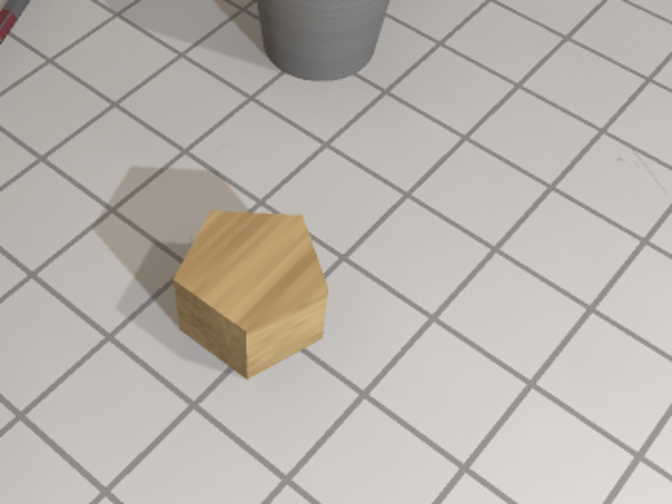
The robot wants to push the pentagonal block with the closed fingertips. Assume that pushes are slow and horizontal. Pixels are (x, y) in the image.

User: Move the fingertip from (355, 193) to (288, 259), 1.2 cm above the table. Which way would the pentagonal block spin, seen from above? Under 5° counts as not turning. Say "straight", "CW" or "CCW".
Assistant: straight
